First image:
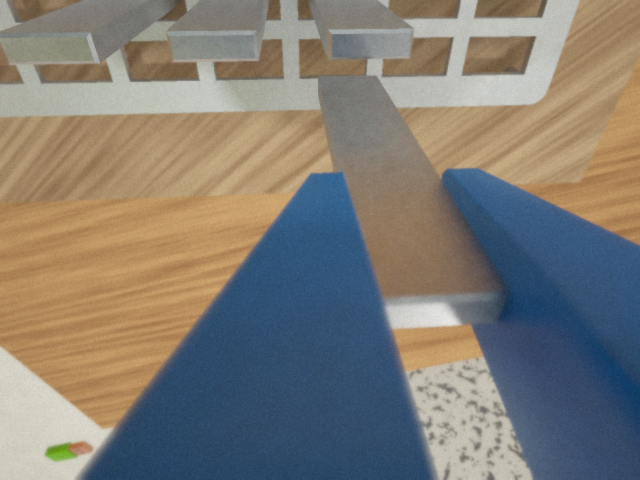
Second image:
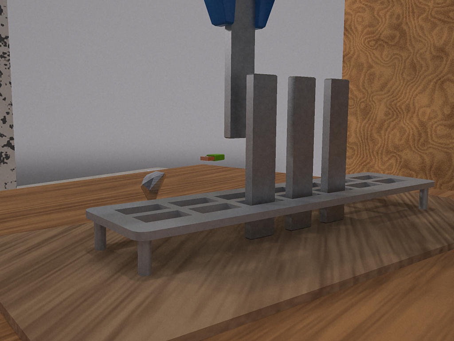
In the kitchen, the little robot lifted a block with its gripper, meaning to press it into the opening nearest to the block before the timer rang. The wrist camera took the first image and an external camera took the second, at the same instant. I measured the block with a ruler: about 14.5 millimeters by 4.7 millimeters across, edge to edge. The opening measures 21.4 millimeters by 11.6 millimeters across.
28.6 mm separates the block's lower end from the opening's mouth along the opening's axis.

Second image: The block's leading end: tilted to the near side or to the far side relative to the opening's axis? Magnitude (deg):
0°
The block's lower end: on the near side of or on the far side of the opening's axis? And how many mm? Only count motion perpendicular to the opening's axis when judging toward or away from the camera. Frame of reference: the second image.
Near side, 1.0 mm
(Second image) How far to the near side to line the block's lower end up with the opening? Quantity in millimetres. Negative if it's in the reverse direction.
-1.0
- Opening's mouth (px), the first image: (333, 58)
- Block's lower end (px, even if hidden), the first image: (346, 84)
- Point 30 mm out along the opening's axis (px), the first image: (345, 90)
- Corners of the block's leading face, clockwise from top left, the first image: (320, 77), (373, 77), (372, 91), (320, 92)
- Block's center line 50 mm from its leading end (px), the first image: (387, 187)
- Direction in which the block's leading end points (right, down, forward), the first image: [-0.07, -0.62, 0.78]
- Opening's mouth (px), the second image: (237, 195)
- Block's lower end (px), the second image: (238, 137)
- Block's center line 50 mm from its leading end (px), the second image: (240, 31)
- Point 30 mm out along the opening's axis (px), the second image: (238, 134)
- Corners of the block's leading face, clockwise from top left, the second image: (225, 138), (246, 137), (251, 137), (230, 138)
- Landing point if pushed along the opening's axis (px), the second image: (238, 196)
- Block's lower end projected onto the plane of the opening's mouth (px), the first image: (334, 55)
